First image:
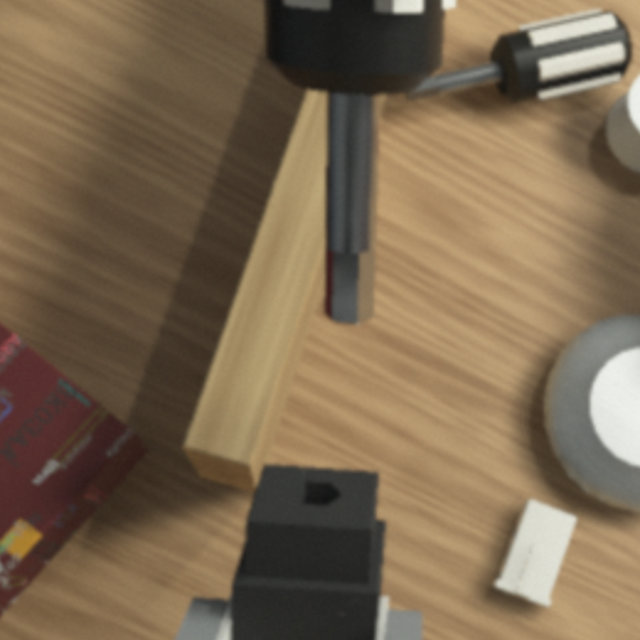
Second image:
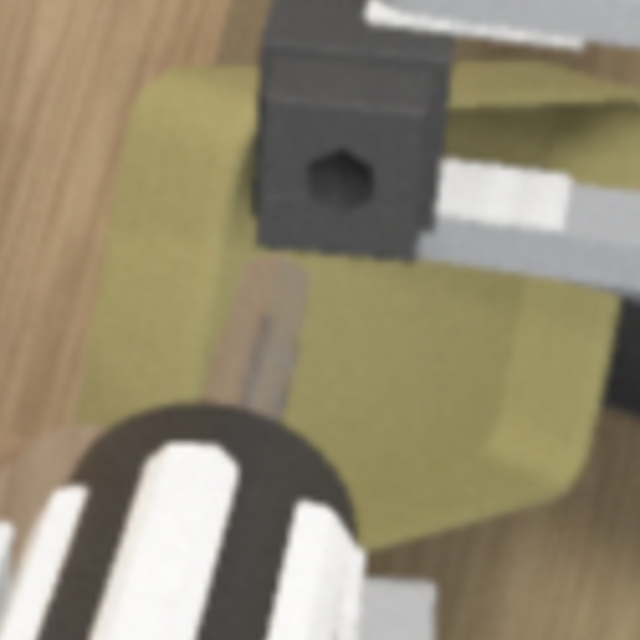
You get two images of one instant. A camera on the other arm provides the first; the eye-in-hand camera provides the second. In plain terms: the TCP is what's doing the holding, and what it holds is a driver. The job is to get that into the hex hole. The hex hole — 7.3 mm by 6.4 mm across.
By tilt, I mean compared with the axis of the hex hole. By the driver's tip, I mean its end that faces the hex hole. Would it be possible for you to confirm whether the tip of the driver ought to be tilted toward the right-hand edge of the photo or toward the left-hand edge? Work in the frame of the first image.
It ought to be tilted toward the left-hand edge.
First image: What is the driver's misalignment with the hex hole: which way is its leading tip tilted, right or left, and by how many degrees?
Right, 1.7 degrees
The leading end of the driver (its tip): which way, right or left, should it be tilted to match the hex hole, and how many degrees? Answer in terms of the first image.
Left, 1.7°
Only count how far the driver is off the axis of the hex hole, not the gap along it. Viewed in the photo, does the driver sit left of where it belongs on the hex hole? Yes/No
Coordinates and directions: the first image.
No
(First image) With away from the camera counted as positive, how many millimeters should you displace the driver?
-3.2 mm
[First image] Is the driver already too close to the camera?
No
